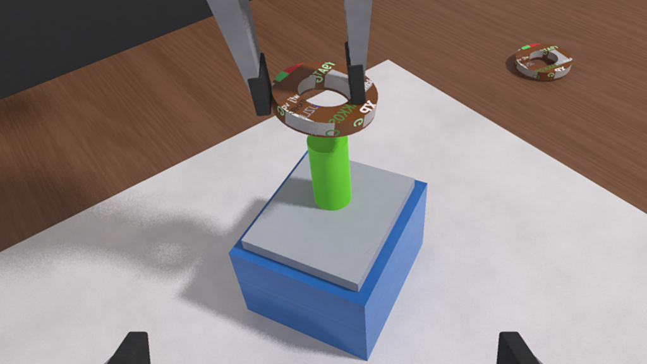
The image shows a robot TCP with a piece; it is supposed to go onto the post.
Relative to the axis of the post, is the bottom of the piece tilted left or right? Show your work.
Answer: Bottom at [323, 105]
10 mm back along its center line: [325, 82]
If it were straight, that would be at [321, 83]
The difference has a component of 4.4 px right
At about 2.72 px/mm, that's 4.4 / 2.72 = 1.6 mm
Its upper end leans asin(1.6 / 10) = 9° that way, so its bottom points left
So: left
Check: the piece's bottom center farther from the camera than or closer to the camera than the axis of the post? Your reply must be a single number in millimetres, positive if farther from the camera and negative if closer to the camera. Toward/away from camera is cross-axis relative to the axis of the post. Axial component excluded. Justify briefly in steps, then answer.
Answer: Bottom at [323, 105], post at [327, 139]
Gap along the axis ≈ 22.0 mm
Pushed straight on, it lands at [328, 148]
Its miss has a component of 9.3 px closer to the camera
Scale that way ≈ 1.58 px/mm
Offset = 9.3 / 1.58 = 5.9 mm
So: -5.9
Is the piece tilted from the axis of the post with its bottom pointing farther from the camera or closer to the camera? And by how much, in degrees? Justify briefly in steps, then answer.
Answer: Bottom at [323, 105]
10 mm back along its center line: [325, 82]
If it were straight, that would be at [321, 83]
The difference has a component of 0.1 px farther from the camera
At about 1.55 px/mm, that's 0.1 / 1.55 = 0.1 mm
Its upper end leans asin(0.1 / 10) = 1° that way, so its bottom points closer to the camera
So: 1 degree closer
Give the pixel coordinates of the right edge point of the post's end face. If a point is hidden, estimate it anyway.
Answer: [347, 137]
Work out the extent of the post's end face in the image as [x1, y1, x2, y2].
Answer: [306, 126, 347, 153]
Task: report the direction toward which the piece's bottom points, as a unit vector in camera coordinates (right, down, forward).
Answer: [-0.08, 0.72, 0.69]
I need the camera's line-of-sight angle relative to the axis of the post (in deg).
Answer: 50
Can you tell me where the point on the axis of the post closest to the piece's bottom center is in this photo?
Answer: [322, 95]
